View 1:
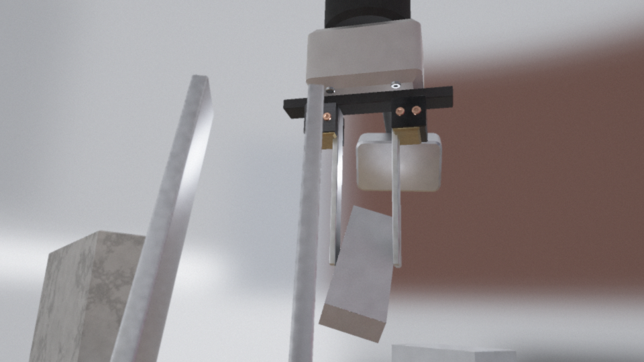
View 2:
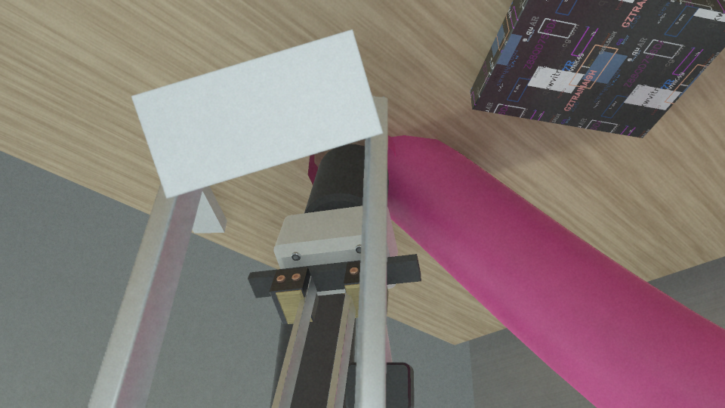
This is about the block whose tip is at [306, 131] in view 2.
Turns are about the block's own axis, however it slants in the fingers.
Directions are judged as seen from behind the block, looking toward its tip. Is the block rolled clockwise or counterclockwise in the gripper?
Counterclockwise
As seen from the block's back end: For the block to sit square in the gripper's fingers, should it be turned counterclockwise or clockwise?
Clockwise
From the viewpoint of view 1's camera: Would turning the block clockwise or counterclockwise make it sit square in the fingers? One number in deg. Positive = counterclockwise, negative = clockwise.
+21
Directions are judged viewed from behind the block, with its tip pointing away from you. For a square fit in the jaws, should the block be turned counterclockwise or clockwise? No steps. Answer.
Clockwise
